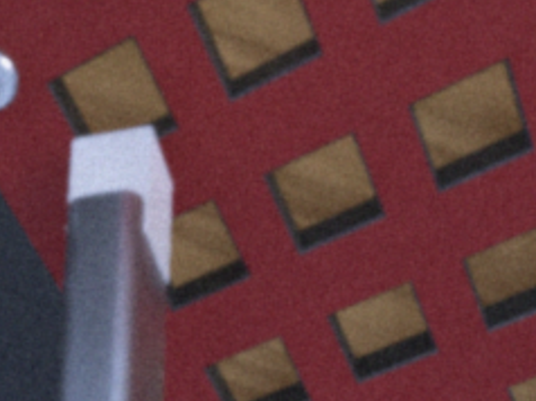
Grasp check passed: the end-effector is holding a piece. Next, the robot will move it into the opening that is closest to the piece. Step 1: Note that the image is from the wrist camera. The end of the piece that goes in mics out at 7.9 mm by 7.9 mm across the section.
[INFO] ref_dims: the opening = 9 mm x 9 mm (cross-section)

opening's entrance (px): (113, 106)
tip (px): (123, 159)
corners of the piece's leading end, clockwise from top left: (72, 137), (152, 123), (172, 180), (97, 192)
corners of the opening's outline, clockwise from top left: (50, 84), (132, 38), (175, 127), (95, 168)
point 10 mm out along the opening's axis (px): (104, 149)
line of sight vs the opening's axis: 21.2°
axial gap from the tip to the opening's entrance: 2.1 mm
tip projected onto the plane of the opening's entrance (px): (125, 150)
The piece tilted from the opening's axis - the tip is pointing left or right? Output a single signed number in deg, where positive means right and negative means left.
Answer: -6.0
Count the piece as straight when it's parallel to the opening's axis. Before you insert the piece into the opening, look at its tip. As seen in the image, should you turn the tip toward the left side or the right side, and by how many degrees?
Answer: The right side, 6.0 degrees
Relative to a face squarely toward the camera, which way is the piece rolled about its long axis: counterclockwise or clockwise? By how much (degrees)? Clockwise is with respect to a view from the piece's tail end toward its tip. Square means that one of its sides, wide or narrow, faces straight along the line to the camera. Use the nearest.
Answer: counterclockwise, 18.1°
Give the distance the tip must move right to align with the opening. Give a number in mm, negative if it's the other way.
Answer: -1.9
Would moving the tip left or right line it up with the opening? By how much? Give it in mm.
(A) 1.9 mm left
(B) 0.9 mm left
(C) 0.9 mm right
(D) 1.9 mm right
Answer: A
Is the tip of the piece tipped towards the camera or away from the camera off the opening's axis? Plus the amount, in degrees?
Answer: towards, 25.6°
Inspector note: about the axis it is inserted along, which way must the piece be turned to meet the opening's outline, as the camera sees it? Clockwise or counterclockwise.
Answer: counterclockwise
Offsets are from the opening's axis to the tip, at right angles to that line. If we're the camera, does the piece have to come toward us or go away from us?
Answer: toward us
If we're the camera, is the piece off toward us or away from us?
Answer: away from us
